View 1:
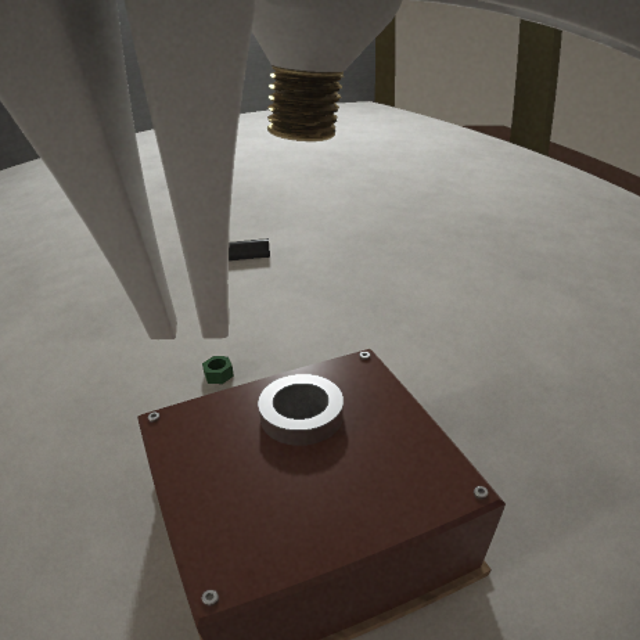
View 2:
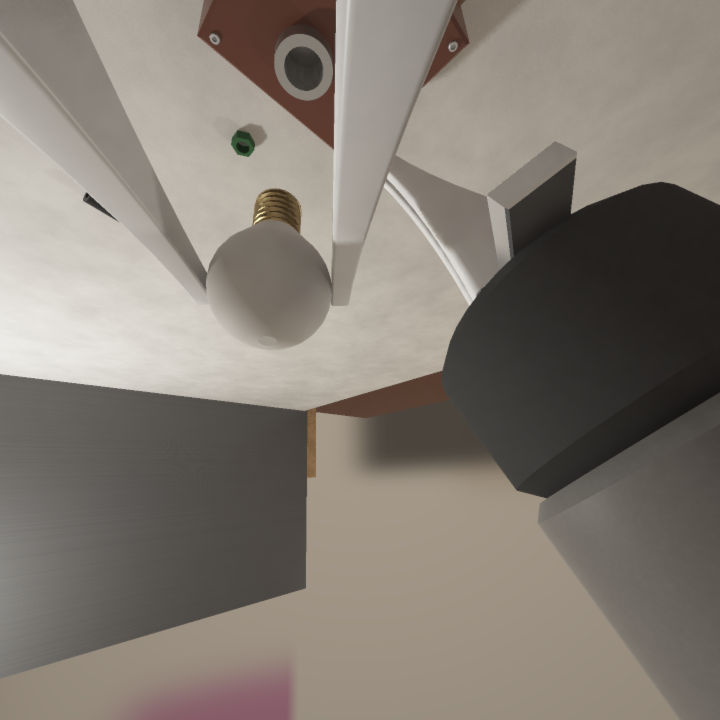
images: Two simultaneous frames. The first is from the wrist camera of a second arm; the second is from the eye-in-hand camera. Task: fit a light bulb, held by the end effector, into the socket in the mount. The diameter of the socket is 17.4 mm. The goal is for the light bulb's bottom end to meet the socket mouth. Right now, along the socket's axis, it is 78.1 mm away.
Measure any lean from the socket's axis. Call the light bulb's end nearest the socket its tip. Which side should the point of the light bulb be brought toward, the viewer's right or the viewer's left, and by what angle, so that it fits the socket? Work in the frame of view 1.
The viewer's right, 7.5°

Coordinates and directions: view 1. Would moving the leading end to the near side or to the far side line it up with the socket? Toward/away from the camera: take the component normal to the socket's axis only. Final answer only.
Near side

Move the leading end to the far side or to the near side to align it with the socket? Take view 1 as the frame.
Near side

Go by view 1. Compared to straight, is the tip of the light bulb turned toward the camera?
No

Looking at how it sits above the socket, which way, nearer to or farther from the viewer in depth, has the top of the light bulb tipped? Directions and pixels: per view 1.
Toward the viewer

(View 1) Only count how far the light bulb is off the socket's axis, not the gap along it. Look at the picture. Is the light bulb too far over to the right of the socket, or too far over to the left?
right

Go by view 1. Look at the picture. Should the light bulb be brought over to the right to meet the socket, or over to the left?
left

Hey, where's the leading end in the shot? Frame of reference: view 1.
(301, 132)

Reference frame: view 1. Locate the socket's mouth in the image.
(300, 400)

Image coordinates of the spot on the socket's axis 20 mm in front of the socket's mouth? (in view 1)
(297, 346)

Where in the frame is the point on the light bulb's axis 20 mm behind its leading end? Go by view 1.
(309, 53)

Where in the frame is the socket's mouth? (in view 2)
(304, 69)

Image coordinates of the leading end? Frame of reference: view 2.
(278, 207)

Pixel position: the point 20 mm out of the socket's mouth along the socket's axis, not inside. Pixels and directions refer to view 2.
(303, 100)

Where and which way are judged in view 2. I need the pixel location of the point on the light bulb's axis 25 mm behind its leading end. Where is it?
(274, 257)

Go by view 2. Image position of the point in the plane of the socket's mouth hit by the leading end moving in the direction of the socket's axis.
(285, 69)

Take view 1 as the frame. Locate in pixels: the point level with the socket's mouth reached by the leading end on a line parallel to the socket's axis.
(311, 384)
